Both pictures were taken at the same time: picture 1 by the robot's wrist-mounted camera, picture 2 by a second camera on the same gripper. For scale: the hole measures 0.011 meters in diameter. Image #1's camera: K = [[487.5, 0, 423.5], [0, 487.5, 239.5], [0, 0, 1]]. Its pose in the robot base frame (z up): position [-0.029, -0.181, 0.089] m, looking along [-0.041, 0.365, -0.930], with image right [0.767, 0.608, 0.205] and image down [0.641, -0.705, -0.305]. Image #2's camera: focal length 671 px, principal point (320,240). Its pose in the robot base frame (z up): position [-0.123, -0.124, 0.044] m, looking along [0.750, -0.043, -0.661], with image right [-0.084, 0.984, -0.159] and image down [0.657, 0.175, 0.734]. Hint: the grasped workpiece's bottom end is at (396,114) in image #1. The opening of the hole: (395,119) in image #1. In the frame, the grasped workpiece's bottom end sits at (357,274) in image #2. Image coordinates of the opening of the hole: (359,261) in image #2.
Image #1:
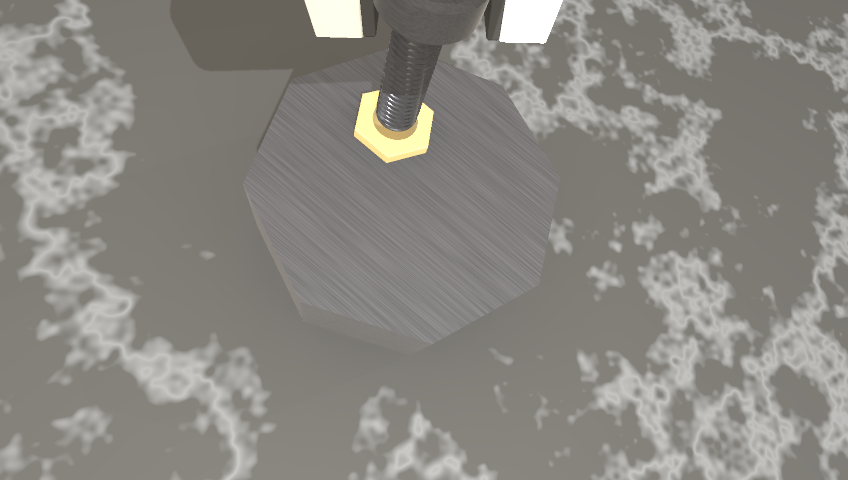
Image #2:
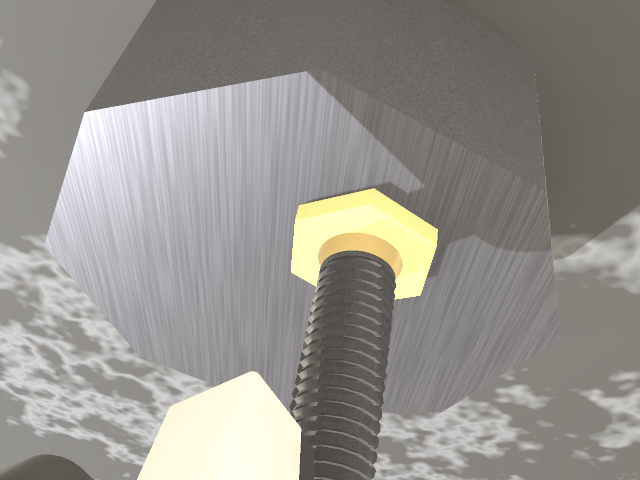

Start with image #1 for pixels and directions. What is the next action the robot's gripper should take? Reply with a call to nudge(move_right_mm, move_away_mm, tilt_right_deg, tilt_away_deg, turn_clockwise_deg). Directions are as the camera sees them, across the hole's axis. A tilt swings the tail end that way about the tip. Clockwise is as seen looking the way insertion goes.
nudge(0.2, -0.1, 0, 0, 0)
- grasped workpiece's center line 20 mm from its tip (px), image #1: (411,58)
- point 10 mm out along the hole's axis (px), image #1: (402,95)
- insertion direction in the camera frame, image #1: [-0.21, 0.30, 0.93]
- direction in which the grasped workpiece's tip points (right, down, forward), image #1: [-0.20, 0.30, 0.93]
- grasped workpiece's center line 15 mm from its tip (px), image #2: (341,377)
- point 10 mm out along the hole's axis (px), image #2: (349,325)
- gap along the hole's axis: 2.3 mm
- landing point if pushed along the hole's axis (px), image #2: (359,260)
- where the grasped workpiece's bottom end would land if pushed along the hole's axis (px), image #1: (394,119)
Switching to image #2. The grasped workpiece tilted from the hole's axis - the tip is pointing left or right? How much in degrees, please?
0°
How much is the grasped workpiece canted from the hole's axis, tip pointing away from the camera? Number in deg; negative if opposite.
0
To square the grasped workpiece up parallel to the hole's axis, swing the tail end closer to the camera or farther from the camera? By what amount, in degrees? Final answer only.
0°
